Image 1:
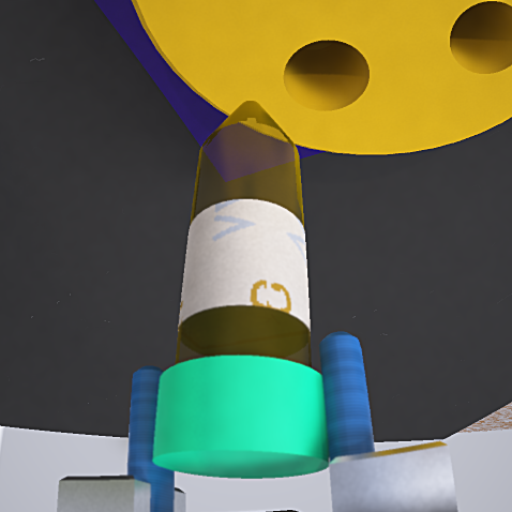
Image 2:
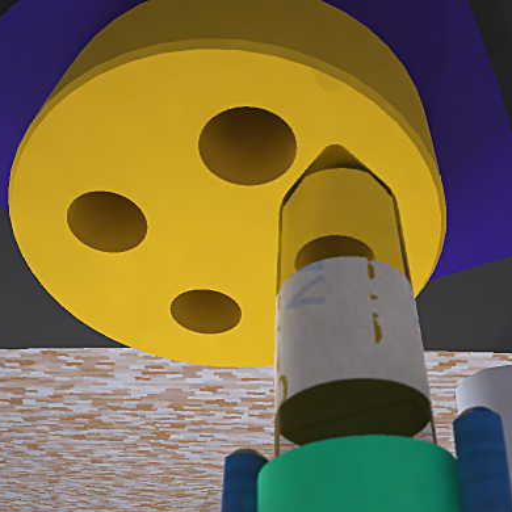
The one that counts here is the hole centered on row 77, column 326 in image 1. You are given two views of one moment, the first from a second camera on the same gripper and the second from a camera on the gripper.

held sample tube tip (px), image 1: (250, 109)
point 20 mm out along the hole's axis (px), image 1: (336, 115)
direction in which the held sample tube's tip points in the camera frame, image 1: [0.02, -0.89, 0.46]
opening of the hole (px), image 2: (247, 148)
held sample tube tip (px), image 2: (334, 154)
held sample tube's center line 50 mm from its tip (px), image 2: (346, 318)
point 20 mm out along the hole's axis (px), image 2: (239, 196)
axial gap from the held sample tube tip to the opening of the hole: 11.9 mm
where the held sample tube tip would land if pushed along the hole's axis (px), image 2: (334, 128)
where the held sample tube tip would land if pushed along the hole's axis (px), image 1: (250, 87)

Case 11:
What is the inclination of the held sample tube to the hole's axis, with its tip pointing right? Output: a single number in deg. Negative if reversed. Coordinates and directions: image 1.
2

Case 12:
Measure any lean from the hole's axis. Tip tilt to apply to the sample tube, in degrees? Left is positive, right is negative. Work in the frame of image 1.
+2°

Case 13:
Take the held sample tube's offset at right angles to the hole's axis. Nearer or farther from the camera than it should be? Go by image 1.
farther

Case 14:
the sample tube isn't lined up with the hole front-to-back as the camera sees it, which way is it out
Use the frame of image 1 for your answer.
back, away from the camera

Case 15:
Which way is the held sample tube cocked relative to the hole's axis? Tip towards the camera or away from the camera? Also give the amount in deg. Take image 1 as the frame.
towards, 1°
